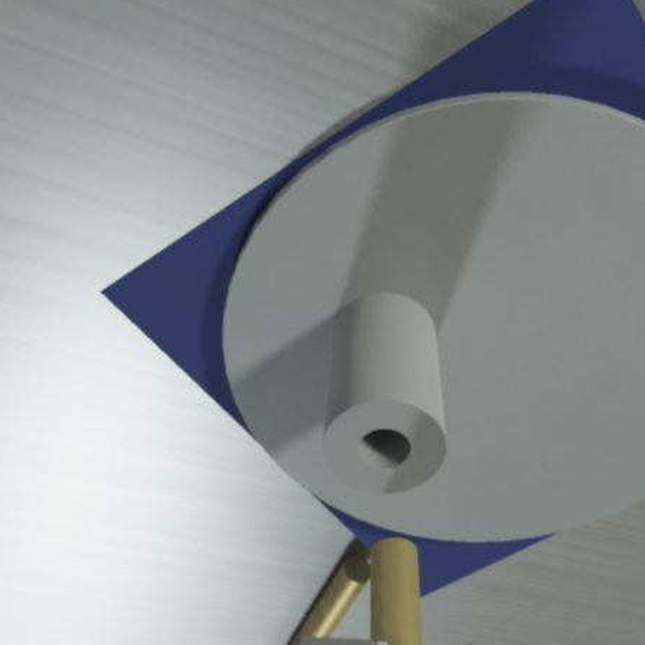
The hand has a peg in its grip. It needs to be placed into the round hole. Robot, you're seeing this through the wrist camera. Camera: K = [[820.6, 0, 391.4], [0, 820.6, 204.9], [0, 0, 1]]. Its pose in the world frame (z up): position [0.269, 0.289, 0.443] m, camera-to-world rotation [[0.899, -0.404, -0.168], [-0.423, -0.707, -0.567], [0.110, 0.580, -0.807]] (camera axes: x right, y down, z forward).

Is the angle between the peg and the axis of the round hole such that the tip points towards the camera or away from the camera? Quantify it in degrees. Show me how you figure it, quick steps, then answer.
If it were straight, the peg would be seen about 51° from end-on
It's seen about 58° from end-on
Its rear end leans 58 - 51 = 7° away from the camera, so its tip points towards the camera
=> towards, 7 degrees
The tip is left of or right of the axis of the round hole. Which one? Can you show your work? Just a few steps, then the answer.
Tip at x=393, y=551, round hole at x=384, y=448
Gap along the axis ≈ 3.1 mm
Pushed straight in, it lands at x=393, y=529
Its miss has a component of 7.6 px right
Scale that way ≈ 8.92 px/mm
Offset = 7.6 / 8.92 = 0.9 mm
=> right
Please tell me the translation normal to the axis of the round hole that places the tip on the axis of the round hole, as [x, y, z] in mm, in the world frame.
[4.6, 11.5, -1.8]
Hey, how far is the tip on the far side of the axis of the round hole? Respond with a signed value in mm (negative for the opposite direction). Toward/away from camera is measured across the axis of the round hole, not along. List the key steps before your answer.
Tip at x=393, y=551, round hole at x=384, y=448
Gap along the axis ≈ 3.1 mm
Pushed straight in, it lands at x=393, y=529
Its miss has a component of 80.8 px away from the camera
Scale that way ≈ 6.46 px/mm
Offset = 80.8 / 6.46 = 12.5 mm
=> +12.5
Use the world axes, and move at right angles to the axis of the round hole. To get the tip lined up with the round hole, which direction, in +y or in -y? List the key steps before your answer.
Move right ≈ -0.9 mm, along [0.90, -0.42, 0.10]
Move away from the camera ≈ -12.5 mm, along [-0.43, -0.89, 0.14]
y: -0.9 × -0.42 + -12.5 × -0.89 = 11.5 mm
=> +y
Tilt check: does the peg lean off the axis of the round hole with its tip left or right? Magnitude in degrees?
left, 1 degree
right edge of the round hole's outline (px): x=410, y=448
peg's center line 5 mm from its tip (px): x=394, y=594
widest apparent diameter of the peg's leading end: 47 px
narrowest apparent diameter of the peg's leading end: 27 px
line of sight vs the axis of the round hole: 44 degrees
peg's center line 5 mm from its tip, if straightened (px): x=394, y=590
